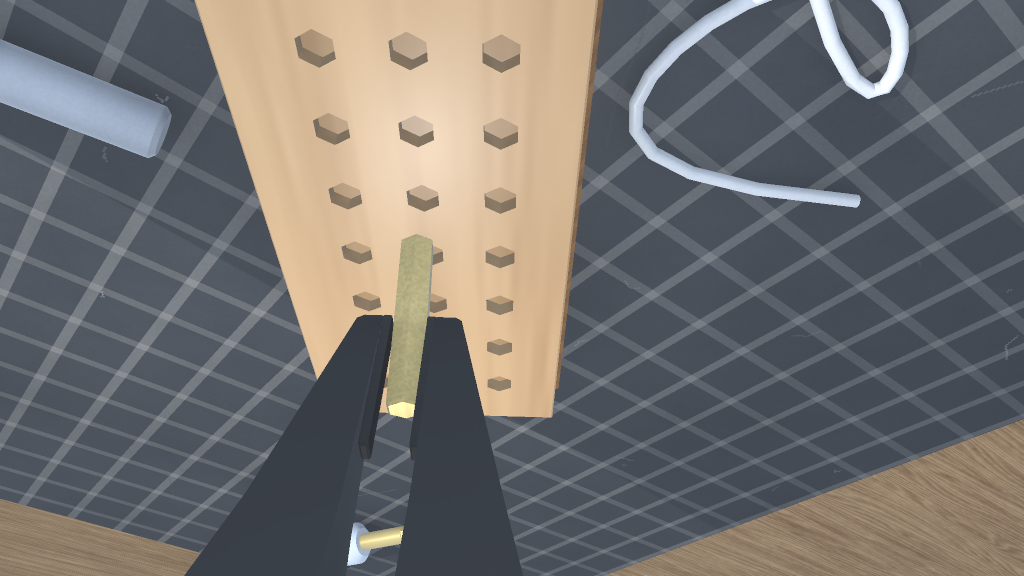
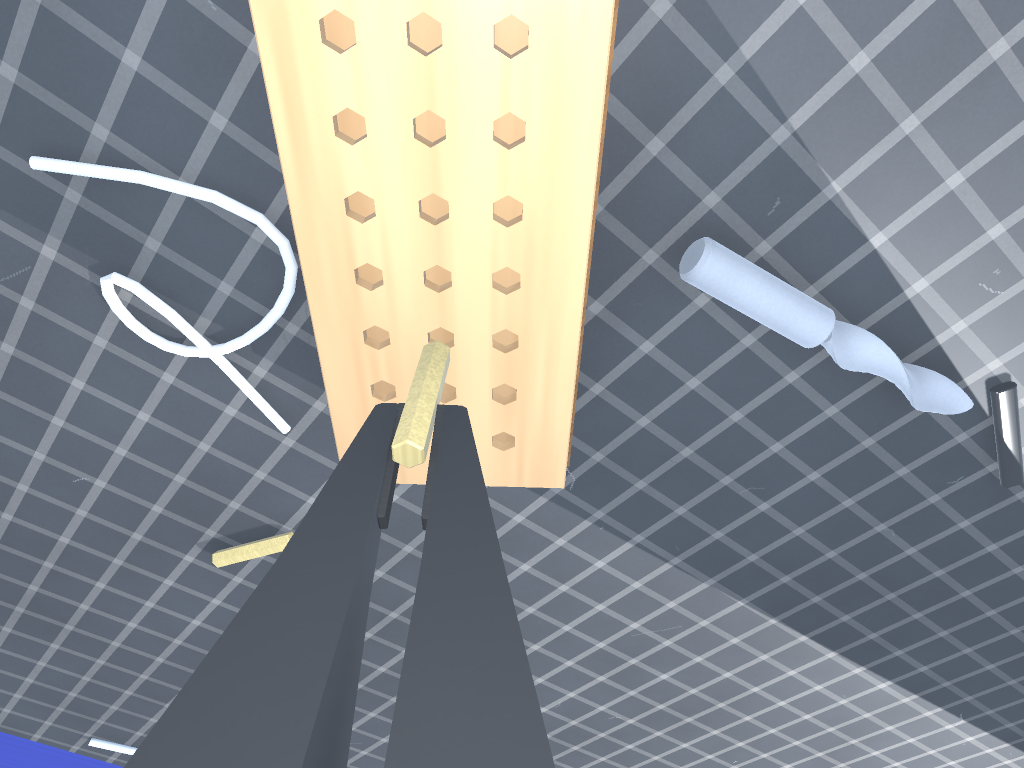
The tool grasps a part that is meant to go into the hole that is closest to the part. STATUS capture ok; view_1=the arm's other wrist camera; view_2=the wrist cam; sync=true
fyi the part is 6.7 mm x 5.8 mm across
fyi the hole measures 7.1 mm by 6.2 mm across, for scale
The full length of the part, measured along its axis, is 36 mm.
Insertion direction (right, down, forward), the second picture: [0.02, -0.62, 0.79]
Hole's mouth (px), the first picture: [422, 198]
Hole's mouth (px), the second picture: [441, 339]
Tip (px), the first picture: [417, 243]
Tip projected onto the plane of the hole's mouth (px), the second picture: [441, 328]
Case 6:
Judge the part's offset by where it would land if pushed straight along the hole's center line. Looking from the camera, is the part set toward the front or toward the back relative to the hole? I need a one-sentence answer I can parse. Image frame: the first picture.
It is set toward the back.
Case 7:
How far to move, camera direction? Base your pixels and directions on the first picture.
3.1 mm toward the camera.
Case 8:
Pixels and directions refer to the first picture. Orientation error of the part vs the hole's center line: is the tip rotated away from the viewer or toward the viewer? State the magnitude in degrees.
4 degrees toward
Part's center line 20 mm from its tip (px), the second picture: [422, 404]
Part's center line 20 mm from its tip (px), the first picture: [410, 330]
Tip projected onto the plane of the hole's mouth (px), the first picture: [422, 210]
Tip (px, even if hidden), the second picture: [437, 352]
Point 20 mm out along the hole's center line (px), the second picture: [431, 392]
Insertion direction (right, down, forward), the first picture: [0.02, -0.76, 0.65]
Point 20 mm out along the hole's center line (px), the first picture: [411, 274]
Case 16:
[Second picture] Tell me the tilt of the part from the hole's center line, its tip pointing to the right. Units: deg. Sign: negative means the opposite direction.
3
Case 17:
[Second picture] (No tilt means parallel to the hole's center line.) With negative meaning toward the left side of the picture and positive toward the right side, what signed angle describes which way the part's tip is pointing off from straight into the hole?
+3°
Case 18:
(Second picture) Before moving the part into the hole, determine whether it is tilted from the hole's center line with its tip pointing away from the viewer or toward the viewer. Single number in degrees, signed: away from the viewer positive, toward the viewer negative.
3
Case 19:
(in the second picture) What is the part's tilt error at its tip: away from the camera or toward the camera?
The tip is off by 3° away from the camera.
